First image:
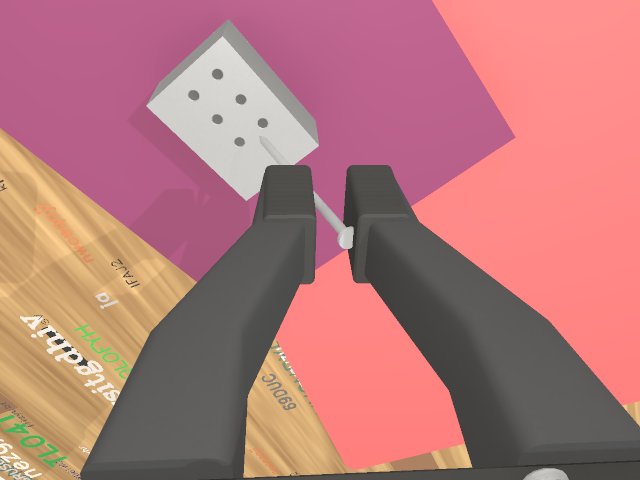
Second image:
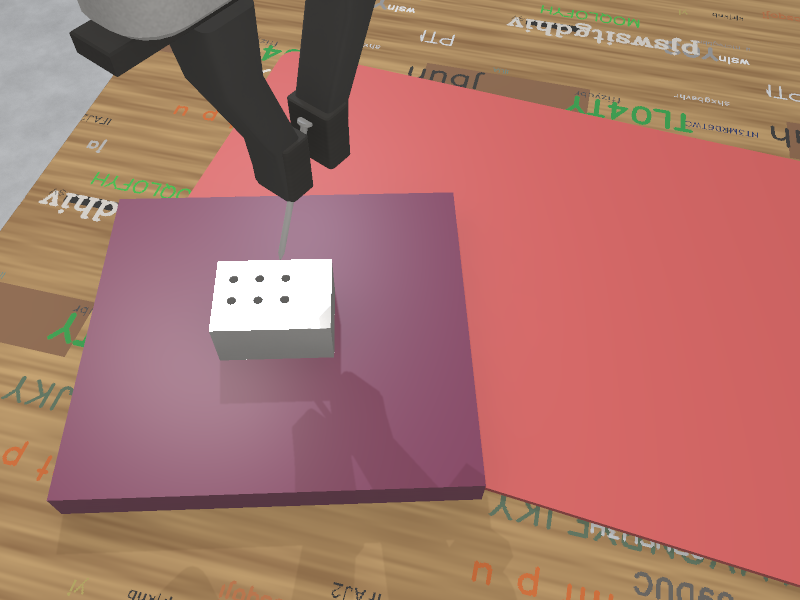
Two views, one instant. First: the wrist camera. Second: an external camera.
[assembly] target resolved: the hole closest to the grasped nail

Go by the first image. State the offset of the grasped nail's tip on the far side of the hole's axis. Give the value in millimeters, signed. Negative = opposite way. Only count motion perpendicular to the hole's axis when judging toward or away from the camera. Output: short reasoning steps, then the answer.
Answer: The first image: leading end at [259, 136], hole at [262, 123]
The second image: leading end at [279, 260], hole at [285, 278]
Let g be the gap along the axis, d the offset away from the first image's camera, and s the offset to the right in the first image
s ≈ -0.7 mm
In the first image it looks 3.7 mm out along the axis: 0.39 g + 0.92 d = 3.7
In the second image it looks 6.8 mm out along the axis: 0.6 g - 0.67 d + 0.43 s = 6.8
Solving: g = 11.1 mm, d = -0.7 mm
So: -0.7
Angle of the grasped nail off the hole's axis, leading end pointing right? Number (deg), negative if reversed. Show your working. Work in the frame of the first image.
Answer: Leading end at [259, 136]
50 mm back along its center line: [336, 224]
If it were straight, that would be at [252, 232]
The difference has a component of 83.7 px right
At about 4.55 px/mm, that's 83.7 / 4.55 = 18.4 mm
Its tail end leans asin(18.4 / 50) = 22° that way, so its leading end points left
So: -22
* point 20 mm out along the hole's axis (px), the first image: [261, 151]
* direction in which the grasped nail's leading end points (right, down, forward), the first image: [-0.43, -0.54, 0.73]
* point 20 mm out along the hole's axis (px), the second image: [279, 244]
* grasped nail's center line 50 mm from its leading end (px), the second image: [302, 138]
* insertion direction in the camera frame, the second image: [-0.01, 0.57, 0.82]
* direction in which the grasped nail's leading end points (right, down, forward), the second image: [-0.24, 0.76, 0.60]
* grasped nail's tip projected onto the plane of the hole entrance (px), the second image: [283, 278]
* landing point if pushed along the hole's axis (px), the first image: [260, 121]
